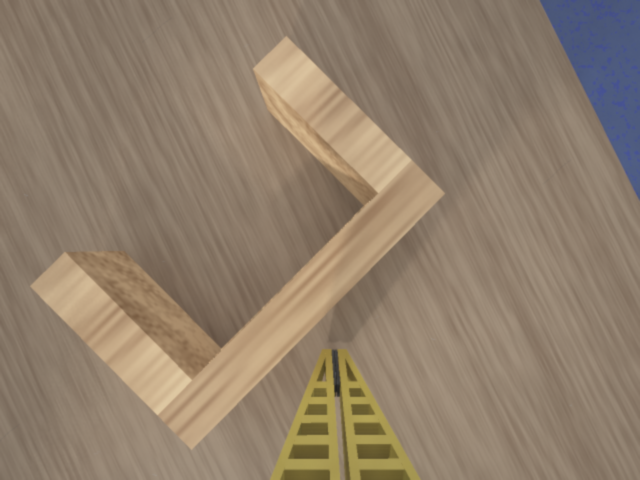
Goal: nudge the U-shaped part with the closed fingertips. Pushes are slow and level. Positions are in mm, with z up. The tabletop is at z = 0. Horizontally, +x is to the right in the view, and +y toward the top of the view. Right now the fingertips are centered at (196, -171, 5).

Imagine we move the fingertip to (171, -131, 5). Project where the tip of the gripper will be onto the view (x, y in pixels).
(280, 271)

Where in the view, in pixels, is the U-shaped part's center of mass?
(270, 260)

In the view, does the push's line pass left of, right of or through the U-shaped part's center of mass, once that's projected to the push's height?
Through it

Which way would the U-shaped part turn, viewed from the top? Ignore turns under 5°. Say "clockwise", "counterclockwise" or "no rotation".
no rotation

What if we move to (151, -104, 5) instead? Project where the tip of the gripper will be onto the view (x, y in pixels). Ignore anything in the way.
(240, 215)

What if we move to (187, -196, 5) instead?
(314, 406)

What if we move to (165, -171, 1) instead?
(269, 351)

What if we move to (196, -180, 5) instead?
(334, 372)
